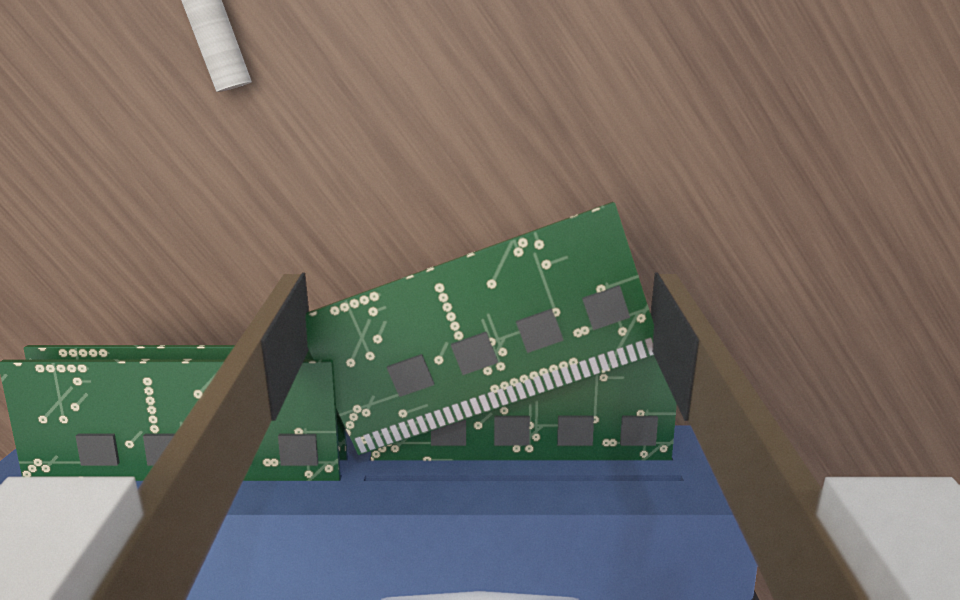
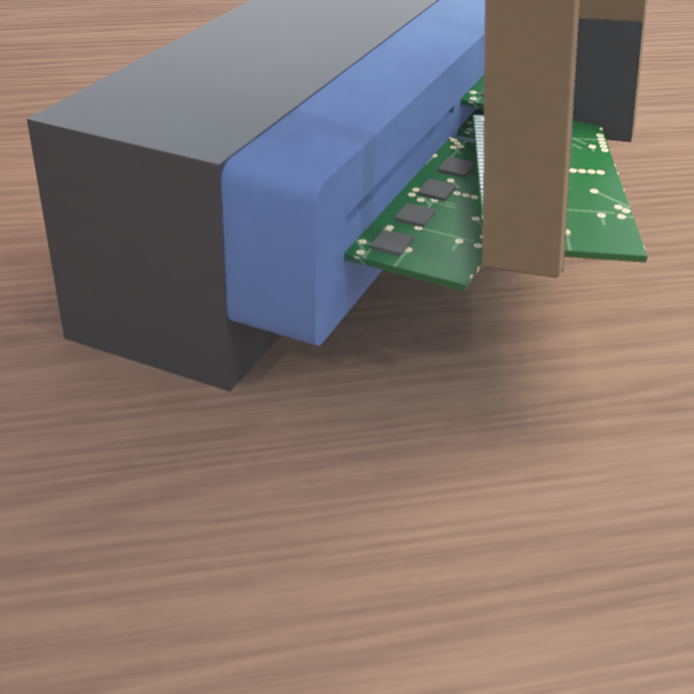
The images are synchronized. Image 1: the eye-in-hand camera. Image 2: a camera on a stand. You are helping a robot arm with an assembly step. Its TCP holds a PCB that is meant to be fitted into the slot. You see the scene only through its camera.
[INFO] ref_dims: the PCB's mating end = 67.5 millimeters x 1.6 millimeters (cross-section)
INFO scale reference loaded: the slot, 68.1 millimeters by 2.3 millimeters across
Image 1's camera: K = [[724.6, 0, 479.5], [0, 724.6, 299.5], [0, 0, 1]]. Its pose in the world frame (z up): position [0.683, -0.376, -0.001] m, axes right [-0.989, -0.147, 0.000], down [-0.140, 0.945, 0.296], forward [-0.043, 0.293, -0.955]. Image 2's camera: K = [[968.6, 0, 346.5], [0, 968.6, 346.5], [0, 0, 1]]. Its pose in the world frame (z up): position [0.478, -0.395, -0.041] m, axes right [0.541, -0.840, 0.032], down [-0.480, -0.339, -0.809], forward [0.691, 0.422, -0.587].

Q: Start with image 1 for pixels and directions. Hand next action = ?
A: Tilt the PCB's tail end 20° right, pivoting on its leading end. Shift the PCB 4 mm right and 2 mm toward the camera. Then slide it straight in.
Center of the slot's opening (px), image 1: (523, 477)
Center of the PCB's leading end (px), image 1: (507, 403)
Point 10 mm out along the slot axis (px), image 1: (524, 435)
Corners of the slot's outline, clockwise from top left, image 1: (368, 475), (678, 475), (681, 480), (366, 480)
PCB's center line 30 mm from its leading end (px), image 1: (456, 274)
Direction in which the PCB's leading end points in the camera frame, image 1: [0.35, 0.90, 0.27]
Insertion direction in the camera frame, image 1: [0.00, 0.96, 0.30]
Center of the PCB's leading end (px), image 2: (477, 174)
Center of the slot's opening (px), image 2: (405, 159)
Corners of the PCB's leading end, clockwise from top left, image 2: (472, 116), (484, 241), (483, 248), (472, 122)
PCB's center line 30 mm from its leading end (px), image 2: (608, 183)
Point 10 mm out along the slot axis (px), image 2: (446, 167)
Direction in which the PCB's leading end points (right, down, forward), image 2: [-1.00, -0.07, 0.03]
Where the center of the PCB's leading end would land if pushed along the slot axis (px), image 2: (410, 160)
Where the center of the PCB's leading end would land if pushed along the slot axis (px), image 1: (506, 473)
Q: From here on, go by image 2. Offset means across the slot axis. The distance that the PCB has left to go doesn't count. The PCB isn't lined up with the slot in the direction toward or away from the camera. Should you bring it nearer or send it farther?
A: Nearer
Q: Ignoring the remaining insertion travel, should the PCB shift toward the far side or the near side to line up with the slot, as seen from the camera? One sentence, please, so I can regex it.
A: It should shift toward the near side.
